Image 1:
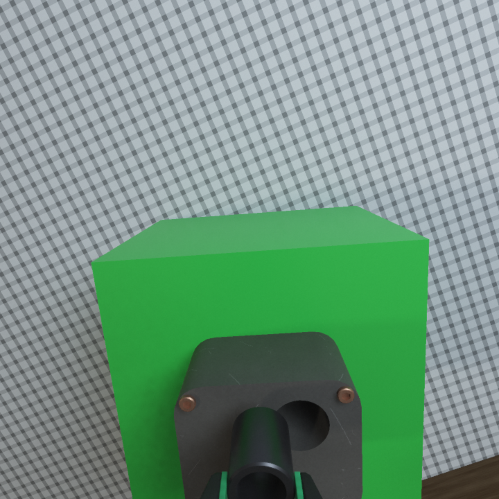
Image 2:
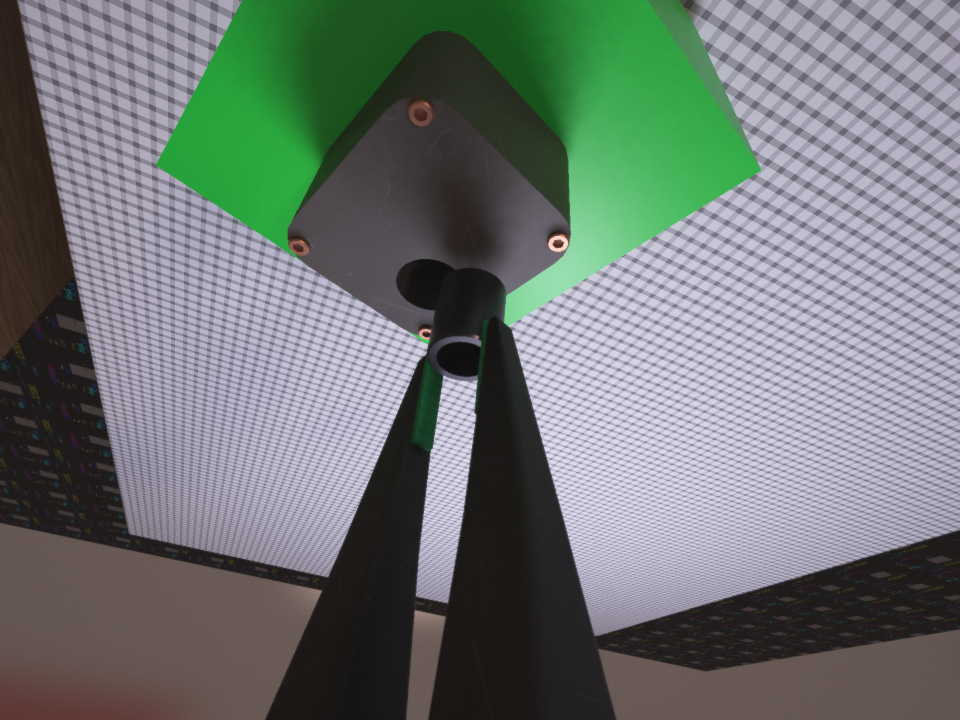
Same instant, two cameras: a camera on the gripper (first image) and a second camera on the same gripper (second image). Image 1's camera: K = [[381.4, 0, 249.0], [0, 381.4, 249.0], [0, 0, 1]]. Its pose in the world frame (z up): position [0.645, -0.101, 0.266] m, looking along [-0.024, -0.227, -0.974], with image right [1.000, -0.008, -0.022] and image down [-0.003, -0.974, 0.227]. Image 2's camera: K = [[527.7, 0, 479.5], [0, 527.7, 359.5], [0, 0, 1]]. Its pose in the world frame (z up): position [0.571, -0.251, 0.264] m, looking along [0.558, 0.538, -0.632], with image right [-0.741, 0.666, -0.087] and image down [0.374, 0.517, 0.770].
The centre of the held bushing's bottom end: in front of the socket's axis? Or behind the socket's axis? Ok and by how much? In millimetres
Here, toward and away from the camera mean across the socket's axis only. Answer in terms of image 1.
In front, 5.5 mm
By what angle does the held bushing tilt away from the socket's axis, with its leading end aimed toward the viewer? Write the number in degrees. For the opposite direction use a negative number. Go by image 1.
0
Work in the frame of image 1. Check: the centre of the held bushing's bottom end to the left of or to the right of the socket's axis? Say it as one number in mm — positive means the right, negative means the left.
-13.3
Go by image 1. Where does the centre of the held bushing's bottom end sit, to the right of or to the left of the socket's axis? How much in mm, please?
Left, 13.3 mm
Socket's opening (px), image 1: (300, 426)
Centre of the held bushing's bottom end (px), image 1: (260, 431)
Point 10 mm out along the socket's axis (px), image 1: (303, 447)
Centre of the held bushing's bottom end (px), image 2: (472, 293)
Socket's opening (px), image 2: (430, 286)
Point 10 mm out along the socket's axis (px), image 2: (425, 310)
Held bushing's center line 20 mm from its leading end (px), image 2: (464, 350)
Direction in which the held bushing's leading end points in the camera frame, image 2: [0.09, -0.77, 0.63]
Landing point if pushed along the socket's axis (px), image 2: (475, 273)
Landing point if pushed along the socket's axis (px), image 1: (260, 414)
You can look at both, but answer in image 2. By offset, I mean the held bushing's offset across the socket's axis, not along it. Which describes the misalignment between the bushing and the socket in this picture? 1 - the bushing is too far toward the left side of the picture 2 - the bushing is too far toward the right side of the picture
2
